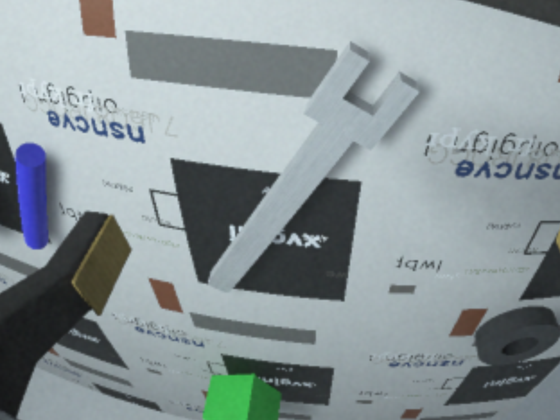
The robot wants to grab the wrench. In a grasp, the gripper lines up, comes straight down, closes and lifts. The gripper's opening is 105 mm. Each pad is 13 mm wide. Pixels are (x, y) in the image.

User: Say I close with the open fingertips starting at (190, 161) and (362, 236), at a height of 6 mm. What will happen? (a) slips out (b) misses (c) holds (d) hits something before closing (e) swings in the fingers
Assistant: c
